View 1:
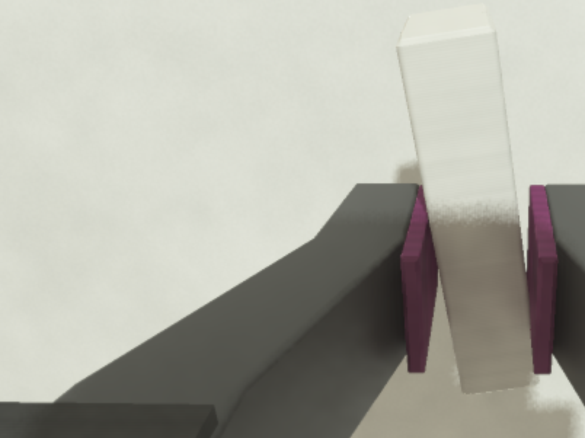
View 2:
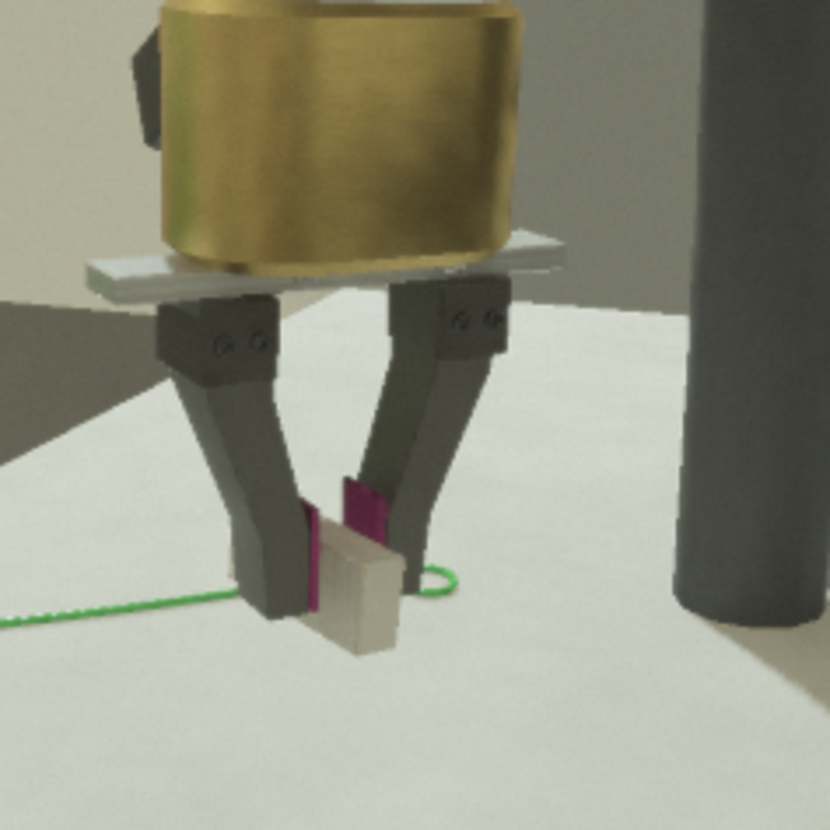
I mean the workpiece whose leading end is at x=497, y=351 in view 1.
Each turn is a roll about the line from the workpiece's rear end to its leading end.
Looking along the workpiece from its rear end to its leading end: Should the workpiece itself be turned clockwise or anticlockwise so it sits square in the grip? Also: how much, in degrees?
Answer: Clockwise, 3°

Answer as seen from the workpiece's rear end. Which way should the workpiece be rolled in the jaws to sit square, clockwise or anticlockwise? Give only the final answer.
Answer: Clockwise
